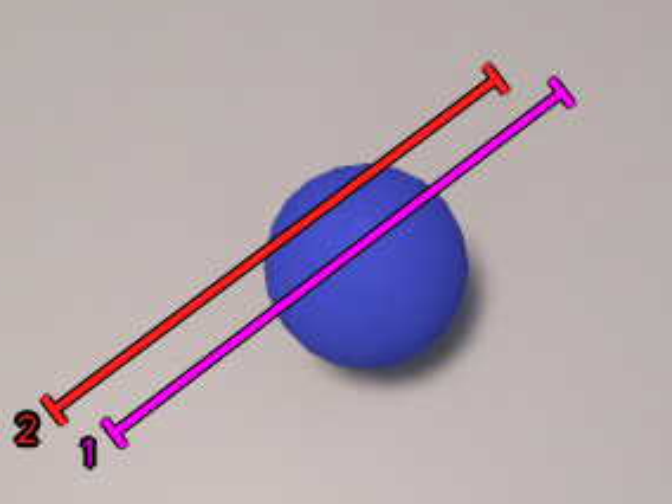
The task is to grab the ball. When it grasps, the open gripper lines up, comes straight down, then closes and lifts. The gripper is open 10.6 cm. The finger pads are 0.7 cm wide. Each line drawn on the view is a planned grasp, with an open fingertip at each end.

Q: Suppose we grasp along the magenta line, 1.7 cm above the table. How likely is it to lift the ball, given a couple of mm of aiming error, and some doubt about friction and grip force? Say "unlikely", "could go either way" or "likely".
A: likely
